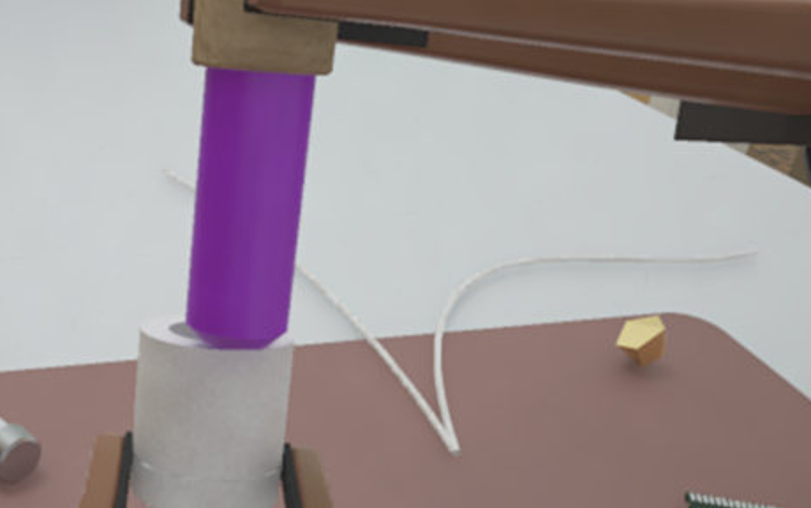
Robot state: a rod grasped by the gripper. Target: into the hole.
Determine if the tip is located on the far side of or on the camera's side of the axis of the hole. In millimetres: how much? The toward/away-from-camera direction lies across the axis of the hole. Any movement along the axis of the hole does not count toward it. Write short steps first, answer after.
Tip at (234,339), hole at (216,331)
Gap along the axis ≈ 1.3 mm
Pushed straight in, it lands at (233,349)
Its miss has a component of 16.5 px towards the camera
Scale that way ≈ 1.68 px/mm
Offset = 16.5 / 1.68 = 9.8 mm
Final answer: Camera's side, 9.8 mm

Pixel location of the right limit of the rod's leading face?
(270,342)

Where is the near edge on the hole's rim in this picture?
(215,342)

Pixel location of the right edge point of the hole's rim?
(265,335)

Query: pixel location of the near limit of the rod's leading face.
(234,349)

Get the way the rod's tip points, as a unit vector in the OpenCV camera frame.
[-0.07, 0.95, 0.32]

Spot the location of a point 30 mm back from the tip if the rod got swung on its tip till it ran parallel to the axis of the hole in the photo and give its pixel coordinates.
(255,99)

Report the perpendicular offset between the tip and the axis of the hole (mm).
10.1 mm
